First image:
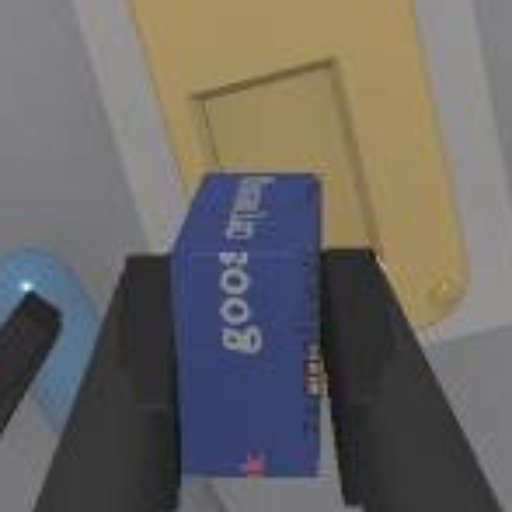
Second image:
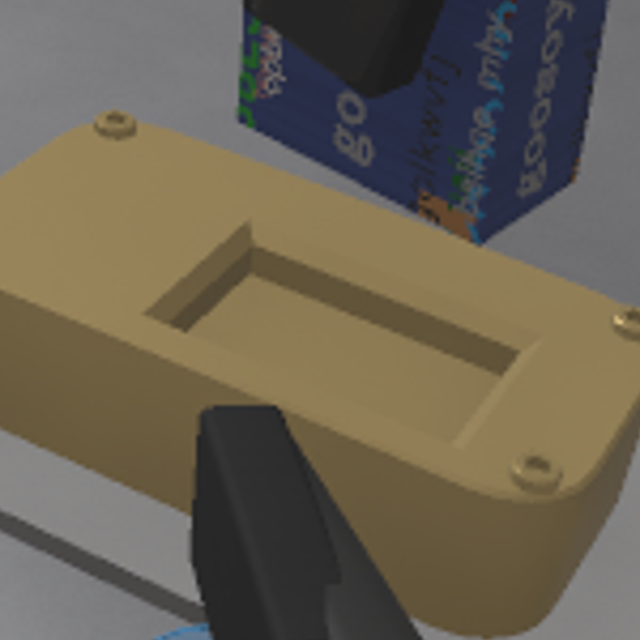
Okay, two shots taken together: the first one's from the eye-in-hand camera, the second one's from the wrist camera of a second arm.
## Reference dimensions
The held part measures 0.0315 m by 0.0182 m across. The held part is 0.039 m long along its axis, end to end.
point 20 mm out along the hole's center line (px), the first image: [293, 217]
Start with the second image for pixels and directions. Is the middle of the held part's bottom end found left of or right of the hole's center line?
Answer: right
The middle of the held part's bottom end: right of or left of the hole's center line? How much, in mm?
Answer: right, 2.6 mm
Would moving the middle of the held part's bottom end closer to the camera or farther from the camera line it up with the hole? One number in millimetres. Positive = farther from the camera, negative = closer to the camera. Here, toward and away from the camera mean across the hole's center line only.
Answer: 7.4
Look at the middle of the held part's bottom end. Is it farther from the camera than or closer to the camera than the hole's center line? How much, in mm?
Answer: closer, 7.4 mm
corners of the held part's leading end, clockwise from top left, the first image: [203, 173], [321, 172], [322, 358], [211, 358]
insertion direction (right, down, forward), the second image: [-0.01, 0.78, 0.63]
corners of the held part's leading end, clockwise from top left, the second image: [236, 122], [342, 66], [576, 180], [478, 247]
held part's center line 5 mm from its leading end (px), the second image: [411, 109]
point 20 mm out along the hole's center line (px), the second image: [376, 175]
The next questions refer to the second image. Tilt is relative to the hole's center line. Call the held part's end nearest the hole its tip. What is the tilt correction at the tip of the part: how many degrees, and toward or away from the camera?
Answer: 3° toward the camera
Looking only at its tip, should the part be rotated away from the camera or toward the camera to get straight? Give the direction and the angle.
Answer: Toward the camera, 3°
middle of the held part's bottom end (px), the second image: [405, 150]
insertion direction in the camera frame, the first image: [0.01, -0.35, 0.94]
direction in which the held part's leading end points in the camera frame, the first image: [0.09, -0.34, 0.94]
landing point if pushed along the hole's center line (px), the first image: [262, 217]
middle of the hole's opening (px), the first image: [289, 184]
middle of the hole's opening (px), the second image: [348, 325]
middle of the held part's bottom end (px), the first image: [264, 268]
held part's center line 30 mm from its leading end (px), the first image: [251, 341]
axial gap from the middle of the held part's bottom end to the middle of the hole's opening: 27.7 mm
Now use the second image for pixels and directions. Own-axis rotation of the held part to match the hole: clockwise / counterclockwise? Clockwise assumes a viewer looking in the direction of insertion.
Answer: counterclockwise
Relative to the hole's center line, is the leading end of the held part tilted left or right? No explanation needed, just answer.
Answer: right
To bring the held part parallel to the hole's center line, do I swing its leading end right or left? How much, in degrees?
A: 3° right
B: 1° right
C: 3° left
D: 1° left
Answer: C
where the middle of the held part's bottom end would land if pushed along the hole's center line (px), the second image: [363, 364]
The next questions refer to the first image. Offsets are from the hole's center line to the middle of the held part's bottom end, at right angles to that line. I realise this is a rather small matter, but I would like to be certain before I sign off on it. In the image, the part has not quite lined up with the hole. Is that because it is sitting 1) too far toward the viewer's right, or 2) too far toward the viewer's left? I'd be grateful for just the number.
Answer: 2
